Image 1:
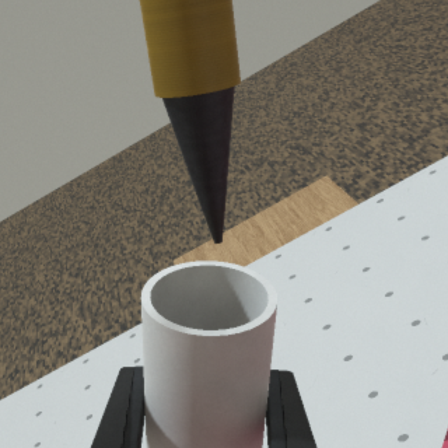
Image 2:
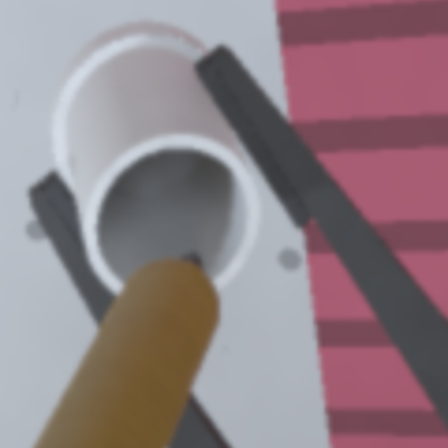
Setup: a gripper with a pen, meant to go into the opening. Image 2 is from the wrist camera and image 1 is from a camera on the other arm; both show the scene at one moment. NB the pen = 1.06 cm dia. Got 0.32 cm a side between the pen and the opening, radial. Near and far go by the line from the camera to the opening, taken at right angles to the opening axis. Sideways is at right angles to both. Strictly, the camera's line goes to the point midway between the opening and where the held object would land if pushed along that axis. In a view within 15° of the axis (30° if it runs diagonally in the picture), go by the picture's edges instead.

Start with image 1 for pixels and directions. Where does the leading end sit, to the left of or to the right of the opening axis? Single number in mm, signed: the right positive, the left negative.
1.0
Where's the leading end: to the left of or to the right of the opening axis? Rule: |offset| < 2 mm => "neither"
neither
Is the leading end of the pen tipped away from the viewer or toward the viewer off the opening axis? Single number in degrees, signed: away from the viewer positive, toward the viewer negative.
-11
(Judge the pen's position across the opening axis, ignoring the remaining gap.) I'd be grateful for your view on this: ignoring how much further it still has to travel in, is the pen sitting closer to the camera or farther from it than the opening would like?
closer
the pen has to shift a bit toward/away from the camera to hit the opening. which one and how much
away, 1.4 mm
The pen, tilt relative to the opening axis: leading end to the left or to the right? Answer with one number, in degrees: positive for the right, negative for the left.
10
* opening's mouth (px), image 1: (209, 295)
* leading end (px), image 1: (218, 242)
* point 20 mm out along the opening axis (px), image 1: (213, 161)
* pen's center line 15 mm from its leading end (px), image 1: (202, 126)
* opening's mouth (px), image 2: (171, 223)
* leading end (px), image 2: (194, 256)
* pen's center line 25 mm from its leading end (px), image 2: (160, 327)
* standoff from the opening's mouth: 9.4 mm
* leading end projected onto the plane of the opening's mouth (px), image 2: (185, 227)
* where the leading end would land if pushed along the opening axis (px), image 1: (215, 301)
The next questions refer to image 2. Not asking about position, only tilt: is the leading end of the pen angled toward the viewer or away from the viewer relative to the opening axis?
away
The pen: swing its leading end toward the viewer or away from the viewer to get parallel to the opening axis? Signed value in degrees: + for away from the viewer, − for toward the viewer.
-8
